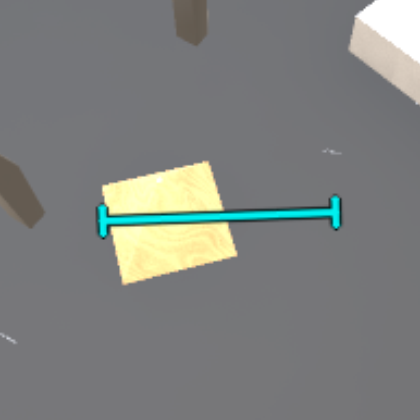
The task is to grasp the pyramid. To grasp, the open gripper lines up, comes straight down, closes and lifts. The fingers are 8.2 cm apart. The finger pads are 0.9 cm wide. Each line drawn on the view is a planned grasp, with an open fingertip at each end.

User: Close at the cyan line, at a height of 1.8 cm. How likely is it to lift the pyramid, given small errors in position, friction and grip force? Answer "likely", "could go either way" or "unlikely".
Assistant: unlikely
